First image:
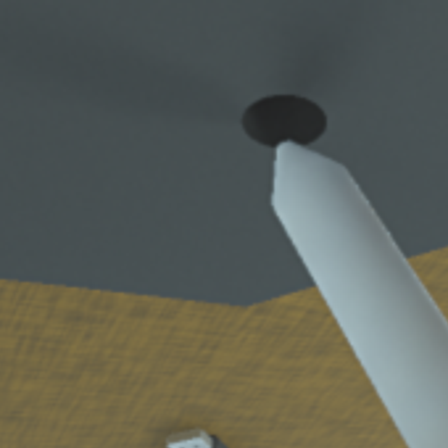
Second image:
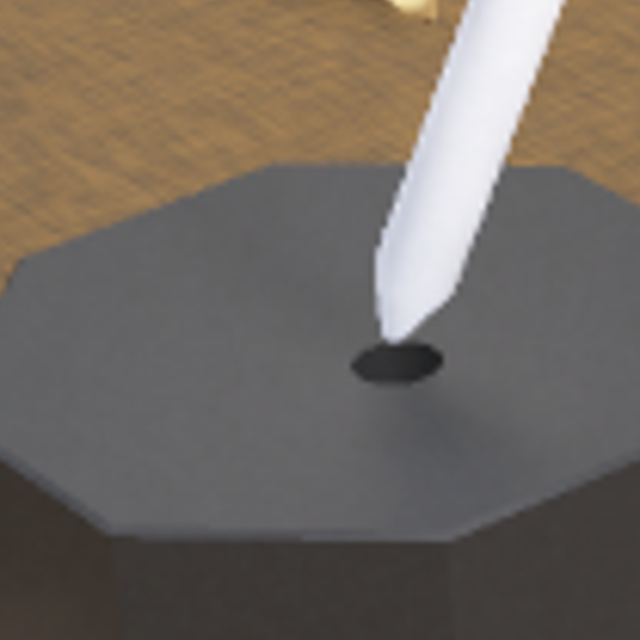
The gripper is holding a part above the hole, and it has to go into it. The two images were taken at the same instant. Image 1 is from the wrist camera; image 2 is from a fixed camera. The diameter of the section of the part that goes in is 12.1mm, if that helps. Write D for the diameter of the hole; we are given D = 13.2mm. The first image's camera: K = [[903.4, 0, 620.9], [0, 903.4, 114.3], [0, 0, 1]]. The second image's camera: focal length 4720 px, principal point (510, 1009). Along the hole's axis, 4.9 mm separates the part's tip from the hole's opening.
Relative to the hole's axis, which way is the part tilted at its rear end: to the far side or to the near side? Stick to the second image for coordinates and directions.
near side

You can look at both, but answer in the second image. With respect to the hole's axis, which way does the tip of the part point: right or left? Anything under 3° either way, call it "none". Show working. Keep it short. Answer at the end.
Tip at (391, 336)
50 mm back along its center line: (500, 43)
If it were straight, that would be at (360, 12)
The difference has a component of 135.9 px right
At about 7.3 px/mm, that's 135.9 / 7.3 = 18.6 mm
Its rear end leans asin(18.6 / 50) = 22° that way, so its tip points left
So: left
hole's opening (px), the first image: (285, 122)
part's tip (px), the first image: (286, 148)
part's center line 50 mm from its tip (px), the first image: (428, 380)
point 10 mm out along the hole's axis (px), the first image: (284, 169)
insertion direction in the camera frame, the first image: [-0.22, -0.73, 0.64]
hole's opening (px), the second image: (397, 363)
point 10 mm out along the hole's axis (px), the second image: (391, 301)
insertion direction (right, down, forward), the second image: [0.07, 0.81, 0.59]
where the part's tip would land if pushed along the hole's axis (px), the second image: (394, 366)
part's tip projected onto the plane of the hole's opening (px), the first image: (286, 126)

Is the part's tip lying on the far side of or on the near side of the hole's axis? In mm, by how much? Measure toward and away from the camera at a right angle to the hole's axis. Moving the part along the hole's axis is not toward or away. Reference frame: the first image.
far side, 1.0 mm
